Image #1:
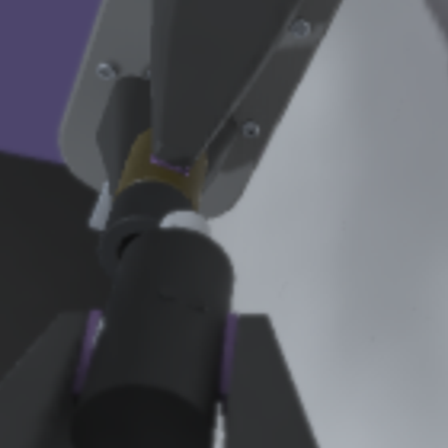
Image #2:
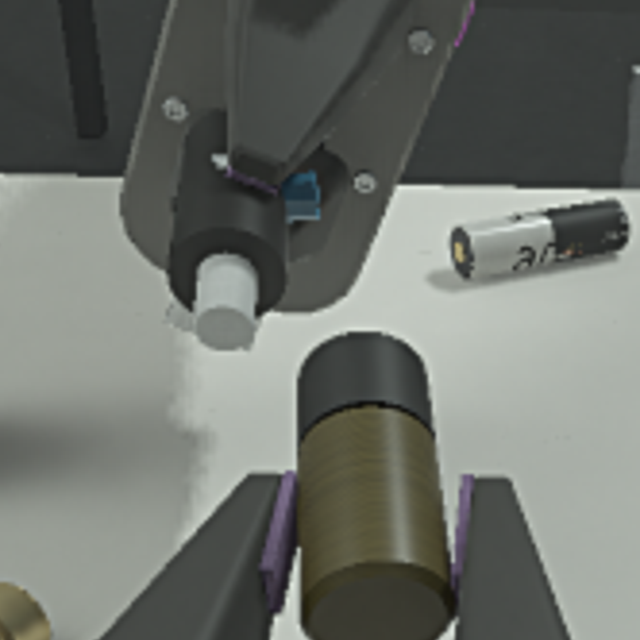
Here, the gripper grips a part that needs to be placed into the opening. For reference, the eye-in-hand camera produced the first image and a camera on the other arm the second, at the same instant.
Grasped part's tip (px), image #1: (186, 232)
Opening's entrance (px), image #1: (143, 256)
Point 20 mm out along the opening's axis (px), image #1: (126, 317)
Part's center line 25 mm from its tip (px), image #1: (167, 320)
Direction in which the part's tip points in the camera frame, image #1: [0.02, -0.53, 0.85]
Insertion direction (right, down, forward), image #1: [0.02, -0.53, 0.85]
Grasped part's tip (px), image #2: (223, 329)
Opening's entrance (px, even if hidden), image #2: (363, 380)
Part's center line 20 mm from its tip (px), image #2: (229, 252)
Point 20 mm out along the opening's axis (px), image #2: (357, 292)
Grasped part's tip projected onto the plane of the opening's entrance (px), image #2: (217, 414)
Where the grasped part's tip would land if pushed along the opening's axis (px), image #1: (197, 179)
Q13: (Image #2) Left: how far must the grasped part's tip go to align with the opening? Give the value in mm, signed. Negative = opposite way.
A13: -19
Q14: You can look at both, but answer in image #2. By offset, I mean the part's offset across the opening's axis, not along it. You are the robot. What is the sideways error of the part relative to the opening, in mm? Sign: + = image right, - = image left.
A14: -19 mm
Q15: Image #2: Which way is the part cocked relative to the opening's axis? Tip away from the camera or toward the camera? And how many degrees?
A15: 0.0°
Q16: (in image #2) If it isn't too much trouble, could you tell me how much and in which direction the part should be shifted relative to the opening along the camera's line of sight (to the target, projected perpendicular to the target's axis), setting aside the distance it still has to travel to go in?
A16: 6 mm toward the camera
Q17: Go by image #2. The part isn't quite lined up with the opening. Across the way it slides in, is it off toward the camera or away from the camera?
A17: away
